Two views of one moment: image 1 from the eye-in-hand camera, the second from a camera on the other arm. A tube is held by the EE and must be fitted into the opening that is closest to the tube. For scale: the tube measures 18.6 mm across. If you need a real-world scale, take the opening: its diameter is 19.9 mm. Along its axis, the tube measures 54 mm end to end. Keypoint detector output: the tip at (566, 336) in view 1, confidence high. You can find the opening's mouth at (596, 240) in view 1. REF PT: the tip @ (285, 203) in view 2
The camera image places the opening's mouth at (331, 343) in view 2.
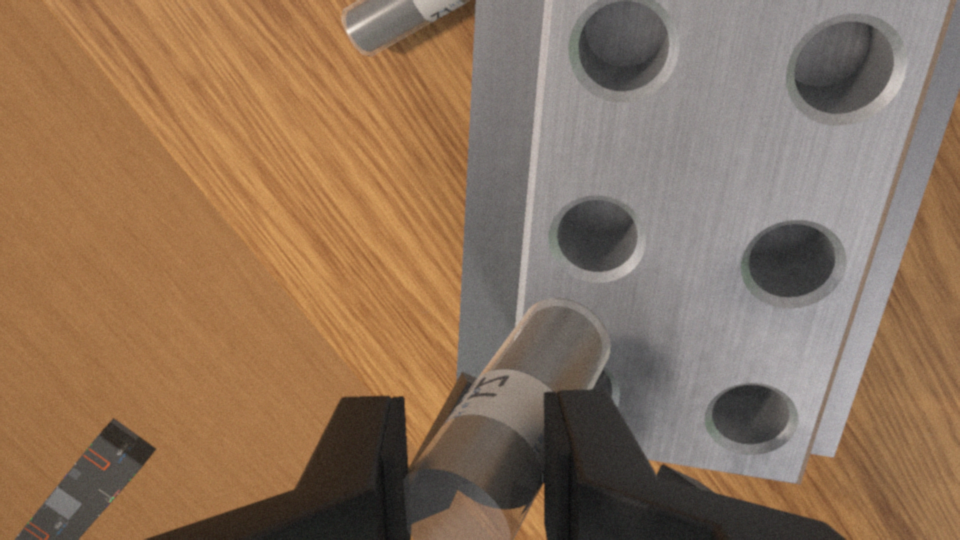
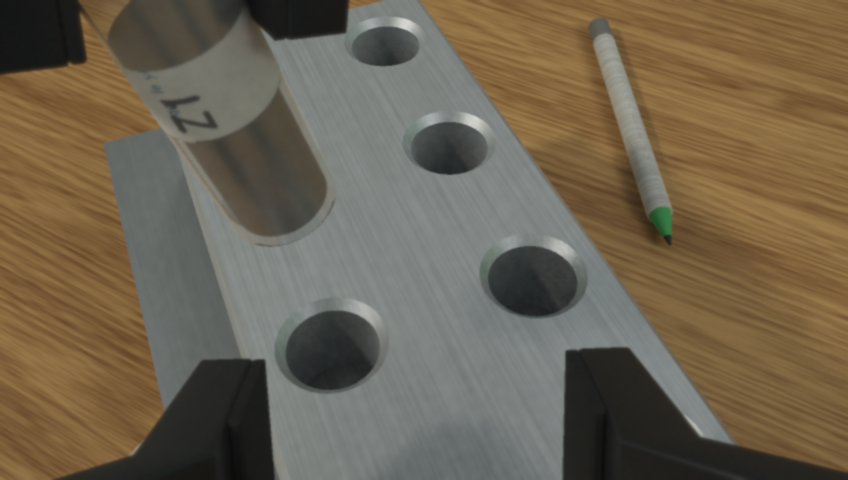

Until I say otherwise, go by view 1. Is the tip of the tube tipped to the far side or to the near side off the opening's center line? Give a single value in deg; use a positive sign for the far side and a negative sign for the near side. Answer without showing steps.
-1
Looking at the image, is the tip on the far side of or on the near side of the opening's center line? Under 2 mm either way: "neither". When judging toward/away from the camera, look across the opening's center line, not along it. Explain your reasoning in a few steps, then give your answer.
View 1: tip at (566, 336), opening at (596, 240)
View 2: tip at (285, 203), opening at (331, 343)
Let g be the gap along the axis, d the offset away from view 1's camera, and s the offset to the right in view 1
s ≈ -3.6 mm
In view 1 it looks 19.8 mm out along the axis: 0.44 g + 0.9 d + 0.02 s = 19.8
In view 2 it looks 24.3 mm out along the axis: 0.56 g - 0.81 d + 0.13 s = 24.3
Solving: g = 44.6 mm, d = 0.3 mm
Answer: neither
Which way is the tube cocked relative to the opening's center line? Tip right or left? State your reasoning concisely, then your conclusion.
Tip at (566, 336)
50 mm back along its center line: (462, 502)
If it were straight, that would be at (537, 518)
The difference has a component of 76.7 px left
At about 6.71 px/mm, that's 76.7 / 6.71 = 11.4 mm
Its rear end leans asin(11.4 / 50) = 13° that way, so its tip points right
Answer: Right
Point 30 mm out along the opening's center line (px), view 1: (589, 301)
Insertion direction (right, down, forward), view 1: [0.18, -0.47, 0.87]
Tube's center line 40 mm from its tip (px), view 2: (175, 21)
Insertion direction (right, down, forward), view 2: [0.02, 0.66, 0.75]
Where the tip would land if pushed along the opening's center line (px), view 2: (315, 350)
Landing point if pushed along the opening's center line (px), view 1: (581, 240)
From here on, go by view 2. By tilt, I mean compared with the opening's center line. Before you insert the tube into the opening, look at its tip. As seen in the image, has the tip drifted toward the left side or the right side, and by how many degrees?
The right side, 13 degrees
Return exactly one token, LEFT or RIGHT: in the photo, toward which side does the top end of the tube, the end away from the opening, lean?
LEFT
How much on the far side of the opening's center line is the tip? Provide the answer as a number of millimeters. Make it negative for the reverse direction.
-1.0
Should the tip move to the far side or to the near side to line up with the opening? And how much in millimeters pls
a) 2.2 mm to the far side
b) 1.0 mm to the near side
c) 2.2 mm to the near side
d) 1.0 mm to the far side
d
